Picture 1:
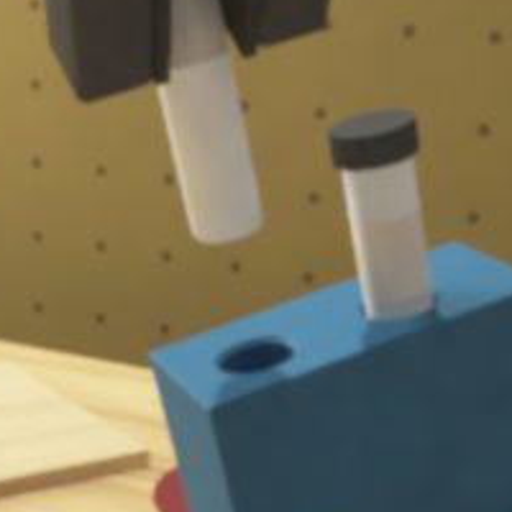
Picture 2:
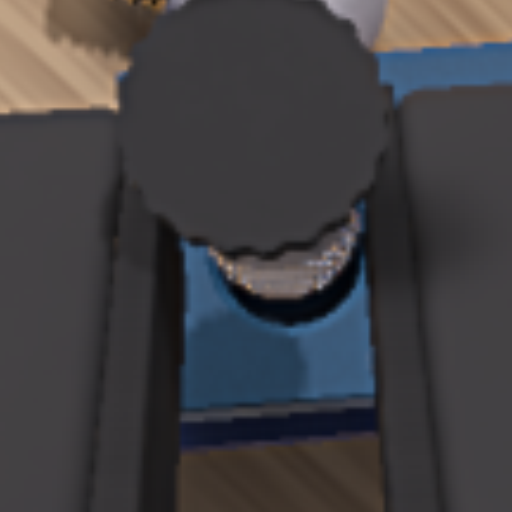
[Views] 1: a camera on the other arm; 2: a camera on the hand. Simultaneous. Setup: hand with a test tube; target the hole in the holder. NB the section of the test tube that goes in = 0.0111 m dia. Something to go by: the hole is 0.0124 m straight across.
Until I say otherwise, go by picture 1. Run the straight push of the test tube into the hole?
Yes. It's lined up and straight, so guide it straight in.
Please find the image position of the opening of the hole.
(256, 354)
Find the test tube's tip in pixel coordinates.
(228, 230)
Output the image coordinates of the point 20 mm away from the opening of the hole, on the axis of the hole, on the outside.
(230, 238)
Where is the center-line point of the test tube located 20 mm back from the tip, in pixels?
(200, 102)
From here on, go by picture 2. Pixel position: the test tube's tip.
(282, 223)
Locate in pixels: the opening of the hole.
(290, 251)
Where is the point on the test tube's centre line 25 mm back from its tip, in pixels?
(271, 183)
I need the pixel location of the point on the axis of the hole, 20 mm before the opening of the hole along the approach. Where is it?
(283, 227)
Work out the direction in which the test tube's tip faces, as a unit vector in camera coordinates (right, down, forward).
[-0.02, 0.15, 0.99]
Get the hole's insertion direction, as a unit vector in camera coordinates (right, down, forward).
[-0.02, 0.15, 0.99]
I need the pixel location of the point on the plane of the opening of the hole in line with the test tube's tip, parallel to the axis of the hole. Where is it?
(290, 249)
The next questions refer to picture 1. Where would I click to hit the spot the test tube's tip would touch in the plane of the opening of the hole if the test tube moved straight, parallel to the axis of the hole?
(255, 354)
